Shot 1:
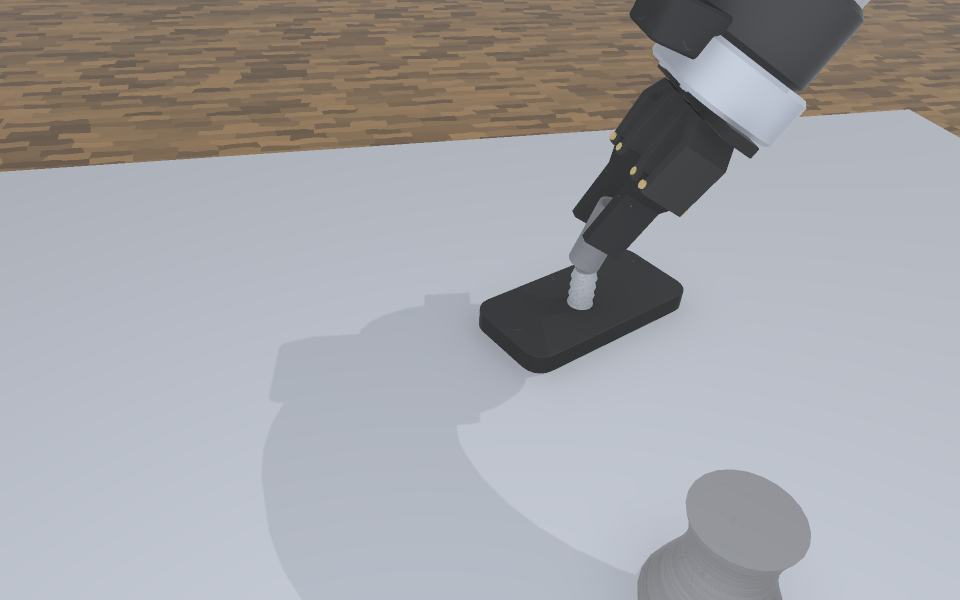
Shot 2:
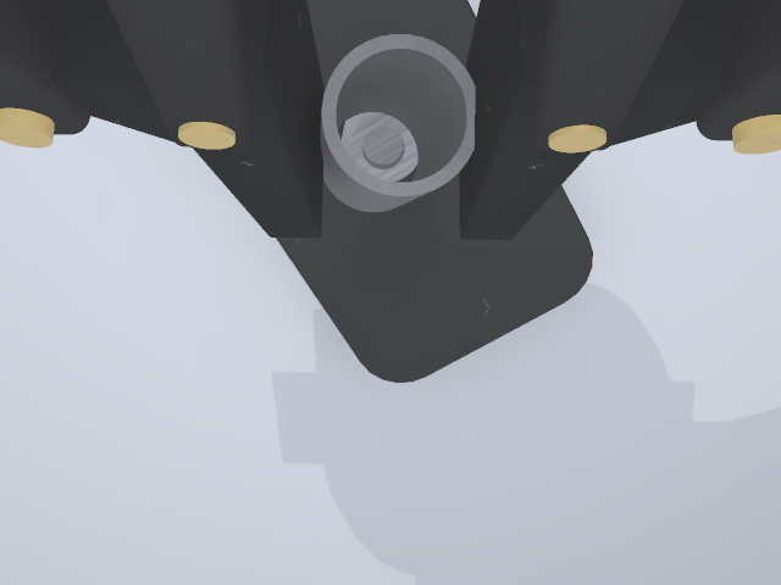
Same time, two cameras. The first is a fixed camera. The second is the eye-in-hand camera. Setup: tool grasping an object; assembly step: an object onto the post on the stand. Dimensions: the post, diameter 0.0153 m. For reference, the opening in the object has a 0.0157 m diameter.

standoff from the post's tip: 3.4 mm

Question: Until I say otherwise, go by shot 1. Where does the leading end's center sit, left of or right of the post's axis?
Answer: left

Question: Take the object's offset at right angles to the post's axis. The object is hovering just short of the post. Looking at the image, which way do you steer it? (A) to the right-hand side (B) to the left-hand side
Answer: A

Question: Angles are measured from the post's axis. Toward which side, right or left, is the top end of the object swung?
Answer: right

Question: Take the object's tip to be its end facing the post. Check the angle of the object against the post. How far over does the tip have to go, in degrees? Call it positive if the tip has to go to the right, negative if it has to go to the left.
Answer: +17°

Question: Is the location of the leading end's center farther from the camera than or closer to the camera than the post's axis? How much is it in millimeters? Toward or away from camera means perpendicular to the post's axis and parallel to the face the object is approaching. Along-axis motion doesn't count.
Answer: 1.4 mm farther
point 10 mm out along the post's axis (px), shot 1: [587, 254]
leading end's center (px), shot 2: [373, 157]
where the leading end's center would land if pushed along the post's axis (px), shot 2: [373, 154]
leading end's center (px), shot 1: [583, 262]
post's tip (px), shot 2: [383, 148]
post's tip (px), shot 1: [585, 268]
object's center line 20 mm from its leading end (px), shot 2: [385, 140]
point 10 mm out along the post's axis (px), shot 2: [384, 157]
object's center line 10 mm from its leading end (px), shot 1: [591, 248]
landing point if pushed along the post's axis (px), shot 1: [582, 267]

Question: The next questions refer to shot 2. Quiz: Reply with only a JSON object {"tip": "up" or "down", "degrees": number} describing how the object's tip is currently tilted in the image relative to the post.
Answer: {"tip": "down", "degrees": 17}

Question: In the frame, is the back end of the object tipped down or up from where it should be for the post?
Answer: up
